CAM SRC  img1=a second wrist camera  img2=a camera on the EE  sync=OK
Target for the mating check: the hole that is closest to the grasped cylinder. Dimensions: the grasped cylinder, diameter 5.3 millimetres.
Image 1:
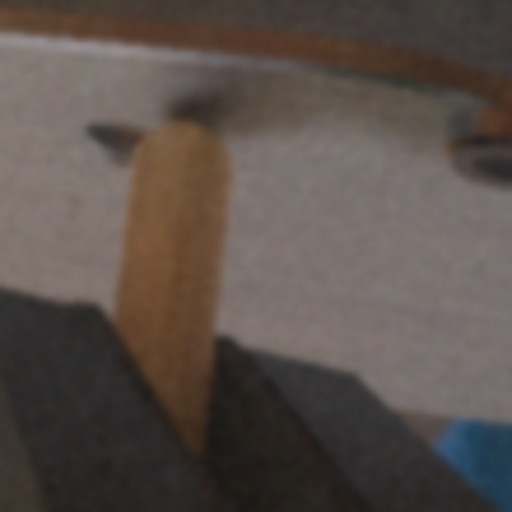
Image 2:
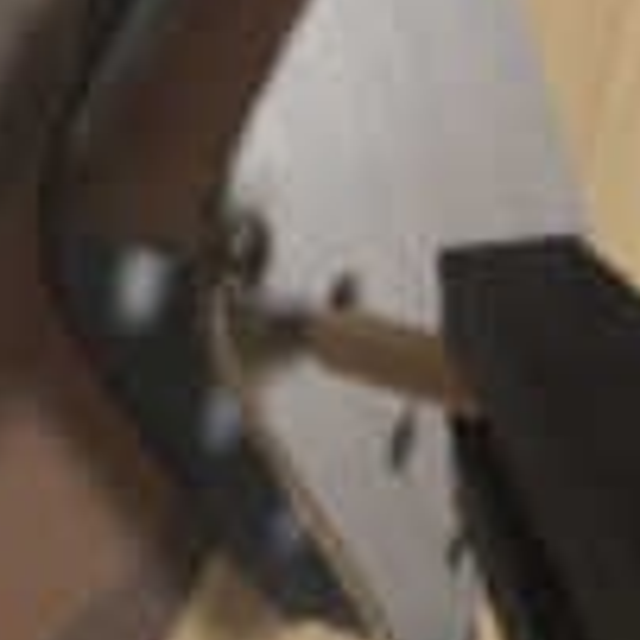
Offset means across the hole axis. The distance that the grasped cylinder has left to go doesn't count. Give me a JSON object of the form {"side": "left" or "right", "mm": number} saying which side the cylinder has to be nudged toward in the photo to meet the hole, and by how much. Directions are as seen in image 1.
{"side": "left", "mm": 2.5}
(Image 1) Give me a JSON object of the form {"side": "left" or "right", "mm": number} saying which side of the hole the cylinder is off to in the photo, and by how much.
{"side": "right", "mm": 2.5}
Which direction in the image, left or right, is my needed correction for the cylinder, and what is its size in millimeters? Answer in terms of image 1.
Left, 2.5 mm
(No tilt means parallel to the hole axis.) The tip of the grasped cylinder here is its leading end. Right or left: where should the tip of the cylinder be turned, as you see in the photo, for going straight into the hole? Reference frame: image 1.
right
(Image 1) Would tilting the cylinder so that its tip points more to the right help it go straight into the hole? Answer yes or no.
yes
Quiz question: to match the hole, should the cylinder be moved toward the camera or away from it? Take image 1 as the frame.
Away from it
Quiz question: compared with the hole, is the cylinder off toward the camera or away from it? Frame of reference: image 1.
Toward it
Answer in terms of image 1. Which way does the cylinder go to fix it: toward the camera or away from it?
Away from the camera, 5.0 mm.
